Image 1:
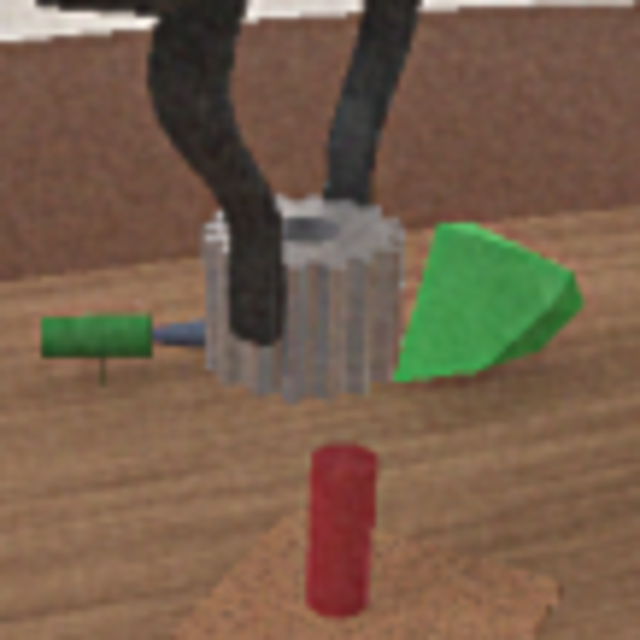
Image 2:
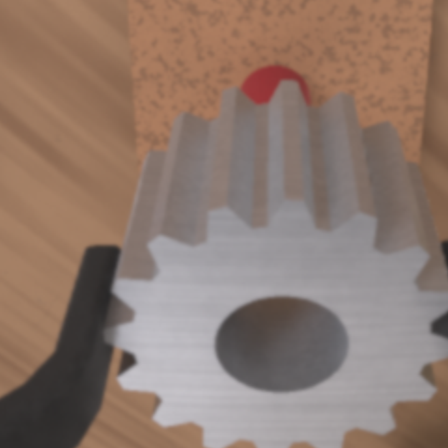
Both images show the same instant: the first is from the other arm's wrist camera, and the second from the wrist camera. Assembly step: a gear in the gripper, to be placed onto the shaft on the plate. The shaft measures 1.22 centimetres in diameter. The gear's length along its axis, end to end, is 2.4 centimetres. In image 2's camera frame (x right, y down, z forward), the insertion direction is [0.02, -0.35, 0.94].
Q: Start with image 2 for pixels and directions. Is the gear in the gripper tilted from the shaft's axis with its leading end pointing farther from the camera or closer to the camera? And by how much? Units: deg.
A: 0°

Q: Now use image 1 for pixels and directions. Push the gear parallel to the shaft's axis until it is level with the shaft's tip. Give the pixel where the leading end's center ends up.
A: (299, 446)

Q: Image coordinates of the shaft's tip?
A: (344, 459)

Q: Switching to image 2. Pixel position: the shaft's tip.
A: (275, 194)

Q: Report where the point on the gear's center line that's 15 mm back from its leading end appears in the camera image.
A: (281, 289)

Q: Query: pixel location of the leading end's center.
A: (280, 210)

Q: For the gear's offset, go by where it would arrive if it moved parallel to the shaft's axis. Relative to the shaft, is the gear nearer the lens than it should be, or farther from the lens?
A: Nearer

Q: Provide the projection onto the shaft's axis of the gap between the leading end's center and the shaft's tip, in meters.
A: 0.0175

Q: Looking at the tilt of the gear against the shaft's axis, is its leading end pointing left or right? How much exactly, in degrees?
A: 0°

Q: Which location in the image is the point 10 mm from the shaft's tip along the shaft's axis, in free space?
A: (275, 235)

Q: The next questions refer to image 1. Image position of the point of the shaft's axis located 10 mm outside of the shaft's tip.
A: (346, 409)

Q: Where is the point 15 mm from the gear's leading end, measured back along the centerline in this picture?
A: (303, 278)

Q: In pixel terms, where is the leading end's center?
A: (302, 358)

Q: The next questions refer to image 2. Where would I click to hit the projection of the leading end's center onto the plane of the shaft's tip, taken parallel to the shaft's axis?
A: (279, 138)

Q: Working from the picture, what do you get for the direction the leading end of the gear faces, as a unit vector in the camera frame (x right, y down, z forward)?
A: [0.02, -0.35, 0.94]
